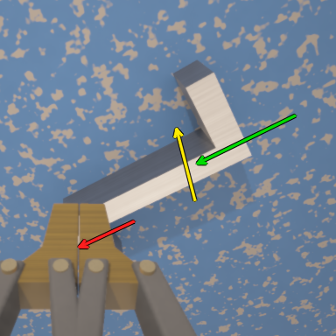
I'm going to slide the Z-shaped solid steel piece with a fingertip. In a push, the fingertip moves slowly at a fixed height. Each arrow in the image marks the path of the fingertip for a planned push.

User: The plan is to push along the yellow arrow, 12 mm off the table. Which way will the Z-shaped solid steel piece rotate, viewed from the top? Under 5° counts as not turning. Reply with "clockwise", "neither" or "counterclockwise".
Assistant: counterclockwise
